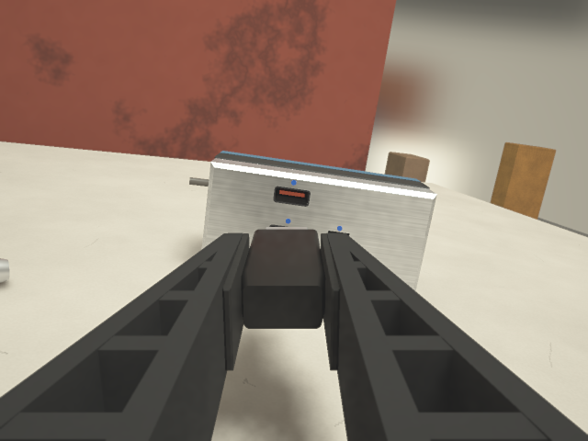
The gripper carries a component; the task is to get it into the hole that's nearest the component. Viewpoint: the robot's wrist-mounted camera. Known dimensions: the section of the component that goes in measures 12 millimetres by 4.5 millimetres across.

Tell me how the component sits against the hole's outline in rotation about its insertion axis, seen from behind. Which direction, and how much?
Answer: Counterclockwise, 8.3 degrees
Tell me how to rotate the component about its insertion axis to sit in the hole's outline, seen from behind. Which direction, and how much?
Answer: Clockwise, 8.3 degrees
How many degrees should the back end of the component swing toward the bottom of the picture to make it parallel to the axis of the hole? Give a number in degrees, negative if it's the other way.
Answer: 0.0
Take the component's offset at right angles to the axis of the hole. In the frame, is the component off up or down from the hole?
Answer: down
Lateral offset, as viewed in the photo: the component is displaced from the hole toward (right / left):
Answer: Left
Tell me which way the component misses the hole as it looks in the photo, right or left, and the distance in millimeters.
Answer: Left, 1.3 millimeters
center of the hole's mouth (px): (291, 196)
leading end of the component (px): (286, 234)
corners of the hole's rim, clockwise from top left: (276, 187), (309, 192), (307, 205), (274, 200)
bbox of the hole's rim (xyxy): [274, 187, 309, 205]
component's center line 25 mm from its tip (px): (285, 262)
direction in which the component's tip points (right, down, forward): [0.00, -0.24, 0.97]
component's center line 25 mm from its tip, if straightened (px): (285, 262)
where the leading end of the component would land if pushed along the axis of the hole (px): (288, 200)
